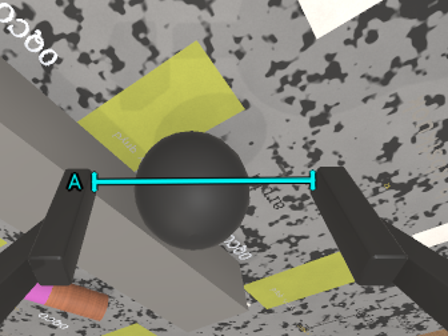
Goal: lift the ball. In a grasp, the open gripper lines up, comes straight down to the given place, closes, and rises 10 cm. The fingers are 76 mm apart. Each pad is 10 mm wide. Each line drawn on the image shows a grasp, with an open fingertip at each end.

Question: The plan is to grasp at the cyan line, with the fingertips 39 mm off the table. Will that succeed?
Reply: No.
